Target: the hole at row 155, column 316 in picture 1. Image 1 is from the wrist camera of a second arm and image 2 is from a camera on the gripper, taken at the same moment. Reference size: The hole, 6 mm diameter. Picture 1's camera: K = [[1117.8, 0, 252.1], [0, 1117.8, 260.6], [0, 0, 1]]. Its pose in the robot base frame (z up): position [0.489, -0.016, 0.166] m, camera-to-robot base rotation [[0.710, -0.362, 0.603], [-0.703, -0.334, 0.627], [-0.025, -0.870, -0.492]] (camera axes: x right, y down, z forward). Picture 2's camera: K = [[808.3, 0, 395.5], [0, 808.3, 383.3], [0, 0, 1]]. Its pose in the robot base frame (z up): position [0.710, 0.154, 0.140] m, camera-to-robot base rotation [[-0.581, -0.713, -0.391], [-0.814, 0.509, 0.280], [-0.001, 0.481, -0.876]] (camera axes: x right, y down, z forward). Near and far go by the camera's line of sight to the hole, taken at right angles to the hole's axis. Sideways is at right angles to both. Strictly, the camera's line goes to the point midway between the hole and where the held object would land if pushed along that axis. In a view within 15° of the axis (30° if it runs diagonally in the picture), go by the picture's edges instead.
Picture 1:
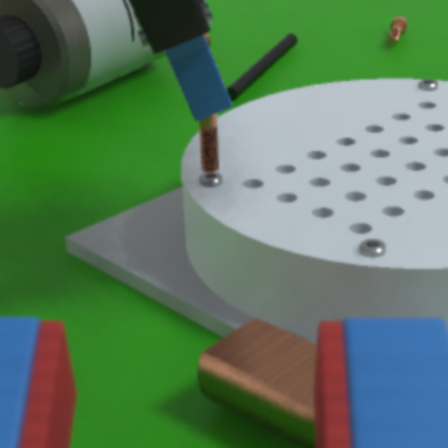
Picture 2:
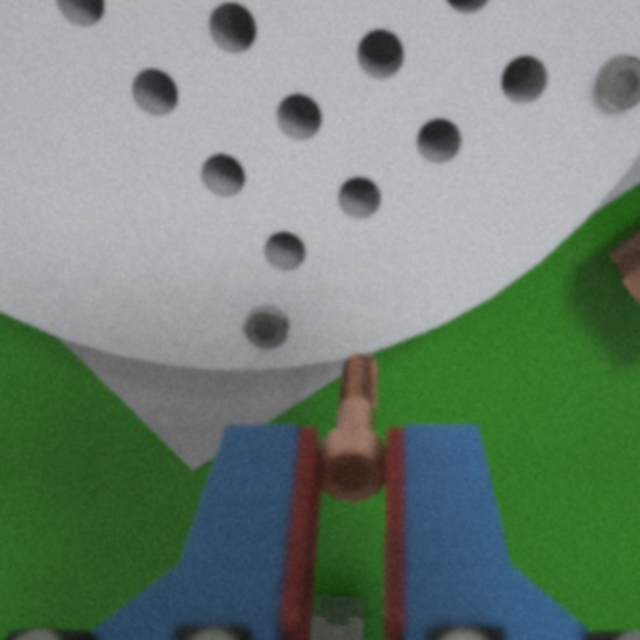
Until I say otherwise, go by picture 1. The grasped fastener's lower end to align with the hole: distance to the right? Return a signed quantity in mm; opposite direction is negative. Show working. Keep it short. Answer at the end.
Tip at [210, 169], hole at [316, 155]
Gap along the axis ≈ 10.8 mm
Pushed straight in, it lands at [212, 205]
Its miss has a component of 105.4 px to the left
Scale that way ≈ 3.5 px/mm
Offset = 105.4 / 3.5 = 30.1 mm
Answer: 30.1
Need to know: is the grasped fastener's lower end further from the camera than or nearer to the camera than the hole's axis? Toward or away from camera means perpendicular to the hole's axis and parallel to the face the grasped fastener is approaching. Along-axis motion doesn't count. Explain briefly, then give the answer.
Picture 1: tip at [210, 169], hole at [316, 155]
Picture 2: tip at [360, 367], hole at [155, 92]
Let g be the gap along the axis, d the offset away from picture 1's camera, and s the offset to the right in picture 1
s ≈ -30.1 mm
In picture 1 it looks -3.7 mm out along the axis: 0.91 g + 0.41 d + 0.02 s = -3.7
In picture 2 it looks 43.3 mm across the axis (down is positive): -0.62 d - 0.78 s = 43.3
Solving: g = 11.0 mm, d = -32.0 mm
Answer: Nearer
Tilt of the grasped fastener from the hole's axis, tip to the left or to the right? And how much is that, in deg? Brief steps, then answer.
Tip at [210, 169]
10 mm back along its center line: [208, 134]
If it were straight, that would be at [208, 134]
The difference has a component of 0.0 px to the right
At about 3.78 px/mm, that's 0.0 / 3.78 = 0.0 mm
Its rear end leans asin(0.0 / 10) = 0° that way
Answer: 0°
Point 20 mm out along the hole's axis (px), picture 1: [316, 91]
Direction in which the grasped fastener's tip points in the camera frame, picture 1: [0.03, 0.87, 0.49]
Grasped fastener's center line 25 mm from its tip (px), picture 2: [351, 470]
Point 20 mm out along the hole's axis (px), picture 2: [107, 123]
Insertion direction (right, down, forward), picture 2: [0.00, -0.48, 0.88]
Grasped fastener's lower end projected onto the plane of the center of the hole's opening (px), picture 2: [363, 334]
